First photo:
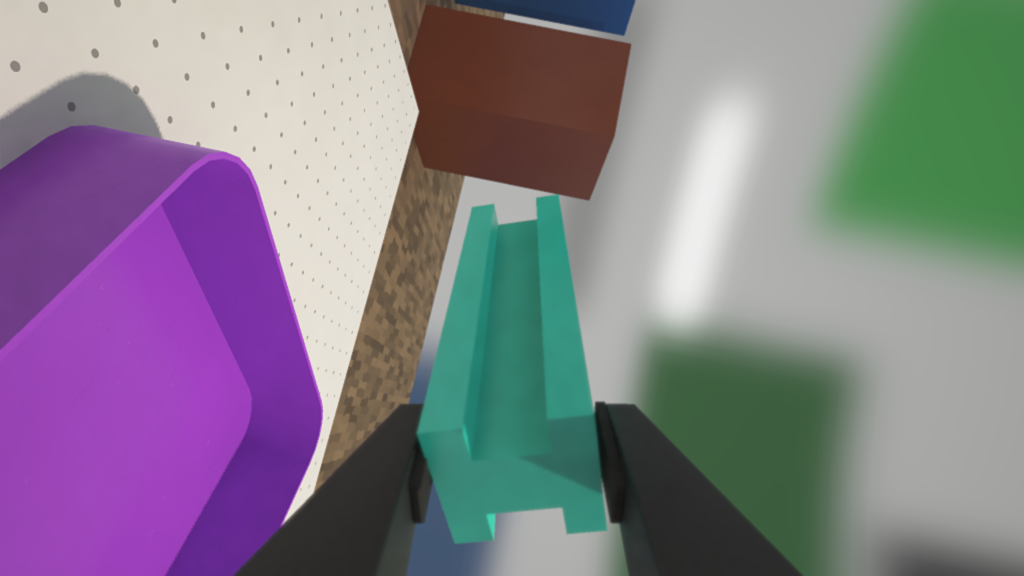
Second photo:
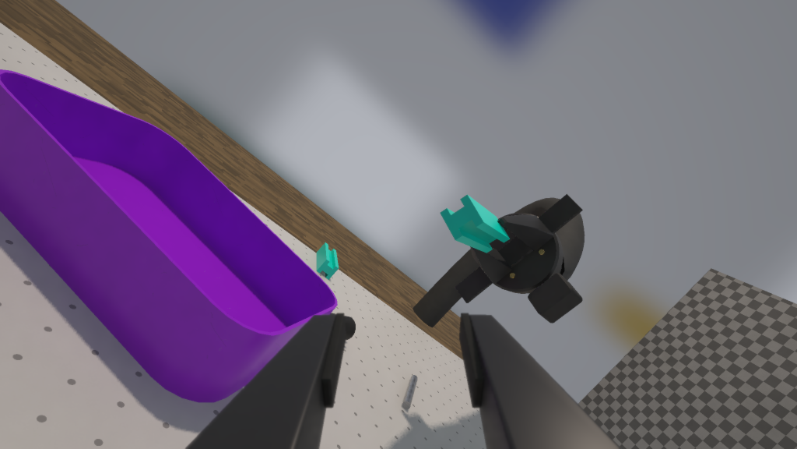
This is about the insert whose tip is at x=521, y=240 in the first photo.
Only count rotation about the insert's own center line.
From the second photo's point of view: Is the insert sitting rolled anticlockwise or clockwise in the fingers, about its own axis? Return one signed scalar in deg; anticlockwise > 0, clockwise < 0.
-9
